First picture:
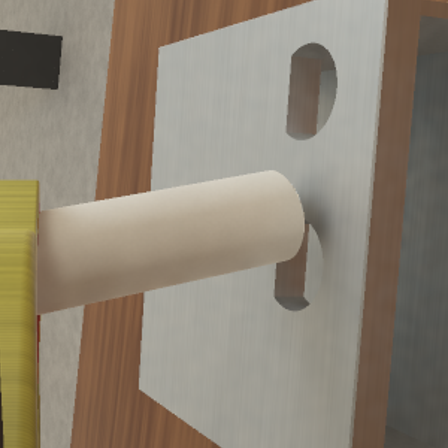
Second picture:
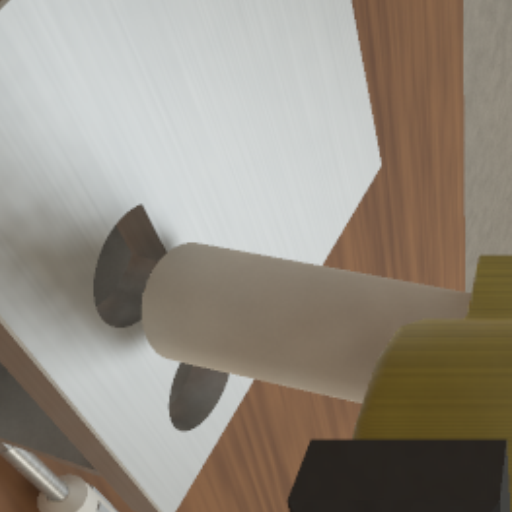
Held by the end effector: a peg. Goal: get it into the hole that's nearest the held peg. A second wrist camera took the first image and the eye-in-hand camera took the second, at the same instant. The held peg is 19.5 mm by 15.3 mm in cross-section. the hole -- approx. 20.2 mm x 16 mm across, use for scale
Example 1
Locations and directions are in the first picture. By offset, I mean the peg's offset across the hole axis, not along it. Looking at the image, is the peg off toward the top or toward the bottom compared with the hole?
It's off toward the top of the image.
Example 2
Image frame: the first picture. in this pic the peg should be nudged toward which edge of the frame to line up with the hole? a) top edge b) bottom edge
b
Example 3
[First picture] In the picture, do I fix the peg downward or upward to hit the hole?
Fix it downward in the picture.
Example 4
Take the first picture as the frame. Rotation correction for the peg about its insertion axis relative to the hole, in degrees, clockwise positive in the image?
-35
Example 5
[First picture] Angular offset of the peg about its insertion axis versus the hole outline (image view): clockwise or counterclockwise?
clockwise
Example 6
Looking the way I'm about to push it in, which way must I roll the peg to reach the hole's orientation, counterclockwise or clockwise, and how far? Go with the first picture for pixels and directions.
Counterclockwise, 35°.
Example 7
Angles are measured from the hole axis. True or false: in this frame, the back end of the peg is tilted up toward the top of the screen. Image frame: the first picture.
False
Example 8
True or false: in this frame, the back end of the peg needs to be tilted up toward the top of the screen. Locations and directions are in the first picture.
True
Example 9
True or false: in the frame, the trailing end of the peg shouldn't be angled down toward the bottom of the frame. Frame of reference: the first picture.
True
